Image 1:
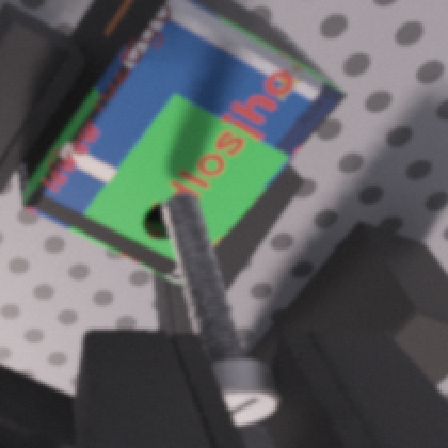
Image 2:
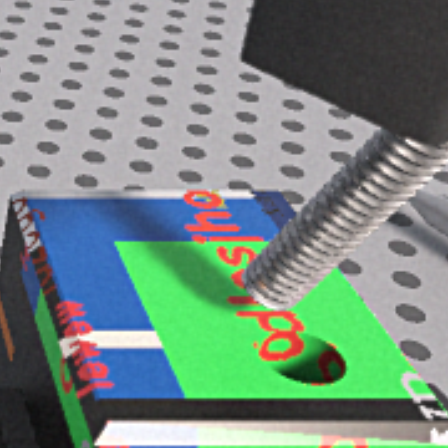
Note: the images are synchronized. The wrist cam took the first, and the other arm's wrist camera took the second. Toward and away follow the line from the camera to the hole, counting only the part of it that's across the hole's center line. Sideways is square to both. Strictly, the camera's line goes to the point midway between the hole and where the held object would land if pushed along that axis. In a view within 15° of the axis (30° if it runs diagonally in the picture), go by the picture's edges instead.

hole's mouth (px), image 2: [301, 356]
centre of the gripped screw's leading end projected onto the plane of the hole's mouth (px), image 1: [175, 190]
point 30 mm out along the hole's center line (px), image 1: [242, 403]
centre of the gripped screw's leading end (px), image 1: [180, 202]
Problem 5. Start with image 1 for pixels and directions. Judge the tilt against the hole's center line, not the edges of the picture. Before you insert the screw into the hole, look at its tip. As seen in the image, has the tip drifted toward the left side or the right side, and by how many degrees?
The right side, 7 degrees
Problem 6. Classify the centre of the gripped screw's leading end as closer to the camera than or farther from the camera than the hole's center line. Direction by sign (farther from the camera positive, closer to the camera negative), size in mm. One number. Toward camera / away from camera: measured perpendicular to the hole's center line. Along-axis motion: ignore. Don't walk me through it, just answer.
-3.4
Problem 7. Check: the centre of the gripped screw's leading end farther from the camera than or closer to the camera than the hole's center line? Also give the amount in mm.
closer, 3.4 mm
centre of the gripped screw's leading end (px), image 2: [267, 288]
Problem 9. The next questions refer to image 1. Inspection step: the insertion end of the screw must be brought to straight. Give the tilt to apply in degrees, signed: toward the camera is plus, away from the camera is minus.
-19°
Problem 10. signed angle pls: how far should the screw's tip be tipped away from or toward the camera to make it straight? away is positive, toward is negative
+19°
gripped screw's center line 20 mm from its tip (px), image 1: [224, 363]
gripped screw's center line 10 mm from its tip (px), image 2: [367, 189]
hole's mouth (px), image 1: [165, 220]
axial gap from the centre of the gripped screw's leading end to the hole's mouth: 2.8 mm
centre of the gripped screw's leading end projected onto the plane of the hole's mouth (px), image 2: [256, 320]
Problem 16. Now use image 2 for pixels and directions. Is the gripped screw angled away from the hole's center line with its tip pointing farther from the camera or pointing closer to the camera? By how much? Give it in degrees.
farther, 8°
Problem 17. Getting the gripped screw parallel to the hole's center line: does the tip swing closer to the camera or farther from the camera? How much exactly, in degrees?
closer, 8°
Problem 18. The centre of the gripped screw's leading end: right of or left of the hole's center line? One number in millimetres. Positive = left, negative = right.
3.3
